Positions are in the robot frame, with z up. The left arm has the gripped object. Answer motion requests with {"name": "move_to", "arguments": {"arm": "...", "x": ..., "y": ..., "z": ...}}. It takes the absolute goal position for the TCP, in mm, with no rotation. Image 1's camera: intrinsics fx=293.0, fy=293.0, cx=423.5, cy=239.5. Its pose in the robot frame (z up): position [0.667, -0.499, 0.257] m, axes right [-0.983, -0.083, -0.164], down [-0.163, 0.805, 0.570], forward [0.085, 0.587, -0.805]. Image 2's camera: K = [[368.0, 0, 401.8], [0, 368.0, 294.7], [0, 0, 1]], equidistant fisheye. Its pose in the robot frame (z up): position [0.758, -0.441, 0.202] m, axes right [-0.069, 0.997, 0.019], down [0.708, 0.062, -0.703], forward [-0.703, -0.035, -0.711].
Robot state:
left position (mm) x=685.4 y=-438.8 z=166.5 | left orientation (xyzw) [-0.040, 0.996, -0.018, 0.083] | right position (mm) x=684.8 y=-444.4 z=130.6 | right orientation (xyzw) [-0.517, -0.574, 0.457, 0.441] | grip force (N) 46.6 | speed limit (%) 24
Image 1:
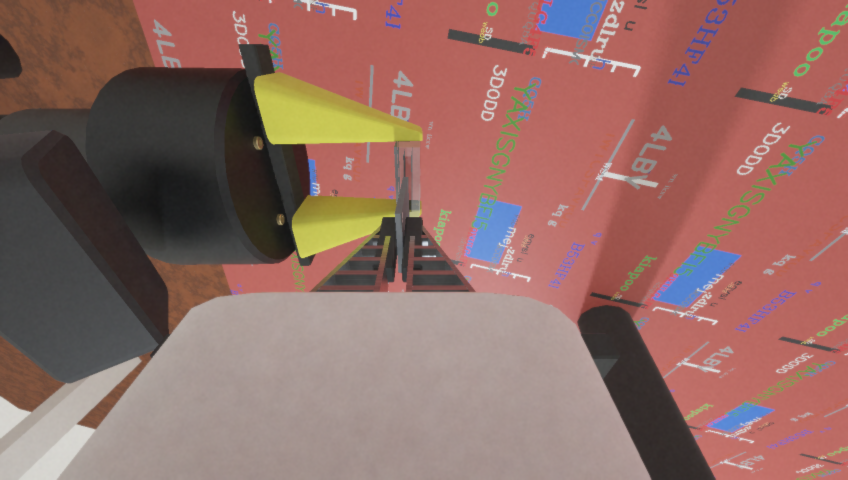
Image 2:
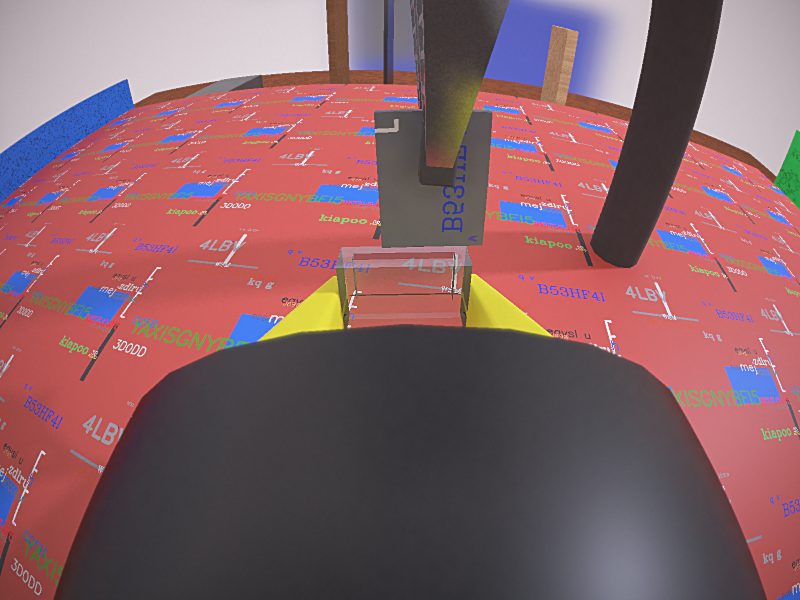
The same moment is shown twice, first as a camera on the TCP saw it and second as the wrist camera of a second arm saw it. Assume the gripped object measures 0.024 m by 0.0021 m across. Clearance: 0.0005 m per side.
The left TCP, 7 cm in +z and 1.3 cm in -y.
{"name": "move_to", "arguments": {"arm": "left", "x": 685.4, "y": -451.8, "z": 236.5}}
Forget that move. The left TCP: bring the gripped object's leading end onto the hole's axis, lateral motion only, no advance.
{"name": "move_to", "arguments": {"arm": "left", "x": 685.5, "y": -445.6, "z": 166.2}}
